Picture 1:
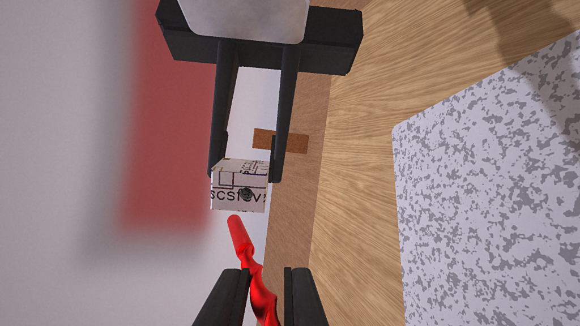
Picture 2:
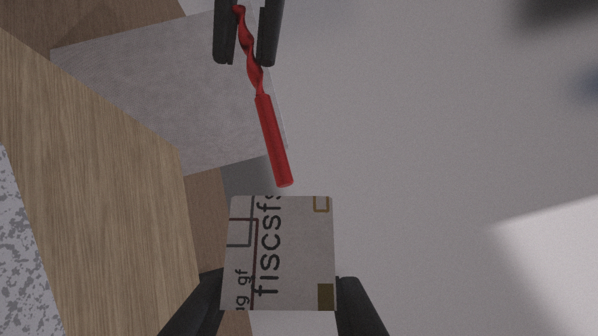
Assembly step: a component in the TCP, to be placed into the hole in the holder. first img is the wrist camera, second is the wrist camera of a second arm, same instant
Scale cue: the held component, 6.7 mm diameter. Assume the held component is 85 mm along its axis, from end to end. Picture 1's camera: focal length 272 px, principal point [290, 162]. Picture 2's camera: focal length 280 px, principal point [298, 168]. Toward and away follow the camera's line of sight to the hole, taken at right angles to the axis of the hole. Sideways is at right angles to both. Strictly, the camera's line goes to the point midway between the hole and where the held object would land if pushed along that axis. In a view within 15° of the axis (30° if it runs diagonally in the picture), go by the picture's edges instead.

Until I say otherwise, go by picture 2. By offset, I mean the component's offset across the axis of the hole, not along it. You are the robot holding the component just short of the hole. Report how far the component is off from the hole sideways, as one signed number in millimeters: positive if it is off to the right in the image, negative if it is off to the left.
+4.8 mm

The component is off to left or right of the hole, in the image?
Right

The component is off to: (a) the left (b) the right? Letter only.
b

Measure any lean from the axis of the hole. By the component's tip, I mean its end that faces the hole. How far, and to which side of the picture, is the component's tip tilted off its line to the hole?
16° to the right

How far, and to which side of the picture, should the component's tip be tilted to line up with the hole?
16° to the left

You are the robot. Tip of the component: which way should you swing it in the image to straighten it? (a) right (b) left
b

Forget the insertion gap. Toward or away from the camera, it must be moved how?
Toward the camera

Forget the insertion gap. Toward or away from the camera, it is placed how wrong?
Too far away from the camera

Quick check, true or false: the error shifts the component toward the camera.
False

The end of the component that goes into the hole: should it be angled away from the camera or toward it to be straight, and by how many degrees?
Toward the camera, 7°

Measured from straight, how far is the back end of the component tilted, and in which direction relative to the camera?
7°, toward the camera
